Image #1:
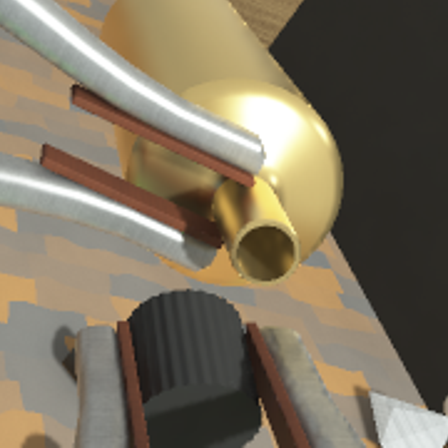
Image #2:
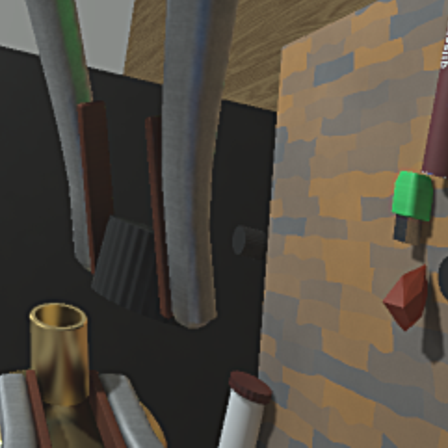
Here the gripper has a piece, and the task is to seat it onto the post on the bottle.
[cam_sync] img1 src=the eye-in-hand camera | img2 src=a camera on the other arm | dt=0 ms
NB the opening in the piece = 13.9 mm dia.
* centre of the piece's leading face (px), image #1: (183, 327)
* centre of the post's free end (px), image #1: (266, 253)
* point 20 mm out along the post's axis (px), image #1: (301, 331)
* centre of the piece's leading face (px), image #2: (138, 304)
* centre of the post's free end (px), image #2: (58, 315)
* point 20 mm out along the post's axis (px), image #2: (57, 223)
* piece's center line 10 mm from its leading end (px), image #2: (150, 255)
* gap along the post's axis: 7.0 mm
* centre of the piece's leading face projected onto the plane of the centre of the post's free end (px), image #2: (138, 339)
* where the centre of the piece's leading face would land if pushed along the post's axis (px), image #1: (176, 300)
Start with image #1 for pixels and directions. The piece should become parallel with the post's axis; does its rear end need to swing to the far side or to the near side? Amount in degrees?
19° to the near side
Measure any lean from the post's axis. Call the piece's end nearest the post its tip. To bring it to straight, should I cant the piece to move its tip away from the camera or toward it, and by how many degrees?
Tip away from the camera, 19°
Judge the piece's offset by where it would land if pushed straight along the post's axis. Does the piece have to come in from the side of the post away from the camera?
Yes
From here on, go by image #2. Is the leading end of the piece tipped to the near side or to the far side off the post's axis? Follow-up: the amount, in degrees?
13° to the near side
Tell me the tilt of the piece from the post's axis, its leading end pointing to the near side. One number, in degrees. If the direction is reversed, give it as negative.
+13
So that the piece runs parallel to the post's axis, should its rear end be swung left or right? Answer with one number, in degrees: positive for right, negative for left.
-16
